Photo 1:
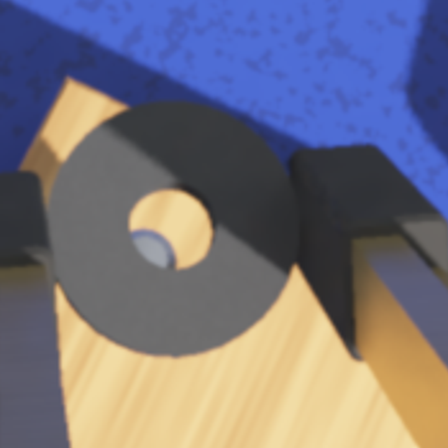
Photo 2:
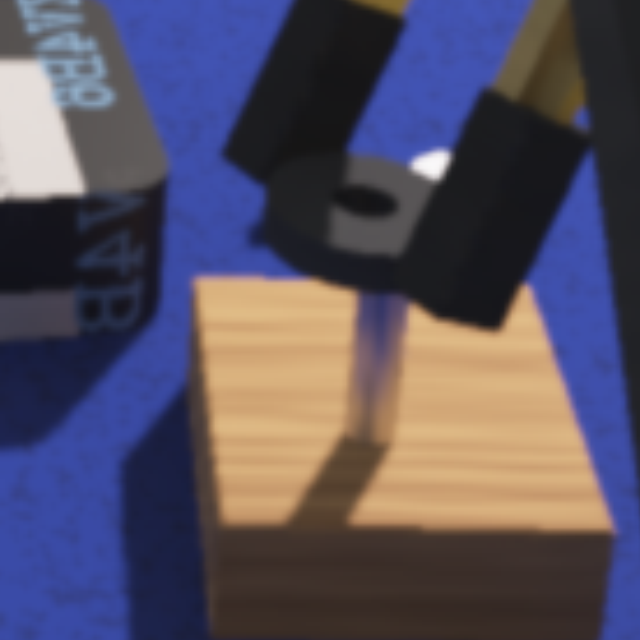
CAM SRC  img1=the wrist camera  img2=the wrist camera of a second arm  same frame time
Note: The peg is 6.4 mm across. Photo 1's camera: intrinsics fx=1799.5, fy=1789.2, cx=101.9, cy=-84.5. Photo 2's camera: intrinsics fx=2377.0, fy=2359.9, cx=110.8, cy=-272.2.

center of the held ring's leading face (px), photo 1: [169, 232]
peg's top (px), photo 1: [144, 259]
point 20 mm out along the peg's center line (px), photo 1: [158, 219]
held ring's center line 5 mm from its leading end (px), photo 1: [173, 225]
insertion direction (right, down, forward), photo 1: [-0.04, 0.35, 0.94]
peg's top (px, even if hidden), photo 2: [386, 256]
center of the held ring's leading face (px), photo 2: [359, 242]
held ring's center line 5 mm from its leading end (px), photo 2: [365, 204]
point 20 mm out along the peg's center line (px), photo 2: [401, 104]
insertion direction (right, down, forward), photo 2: [-0.05, 0.94, 0.33]
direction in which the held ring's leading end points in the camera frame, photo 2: [-0.10, 0.94, 0.31]
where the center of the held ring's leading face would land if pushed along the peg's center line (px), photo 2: [358, 250]
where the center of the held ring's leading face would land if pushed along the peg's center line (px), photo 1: [168, 234]
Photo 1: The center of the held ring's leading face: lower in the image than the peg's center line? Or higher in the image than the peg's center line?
higher
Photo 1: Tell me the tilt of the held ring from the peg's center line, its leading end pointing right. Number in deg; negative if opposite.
0.3
